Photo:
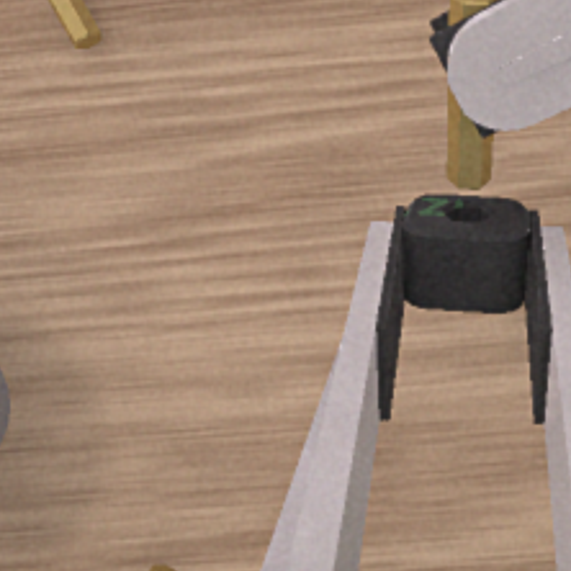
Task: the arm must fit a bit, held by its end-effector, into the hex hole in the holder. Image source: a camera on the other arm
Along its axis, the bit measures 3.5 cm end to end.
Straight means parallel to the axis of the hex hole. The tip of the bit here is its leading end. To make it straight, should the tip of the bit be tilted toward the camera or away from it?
The tip should be tilted 7.1° toward the camera.
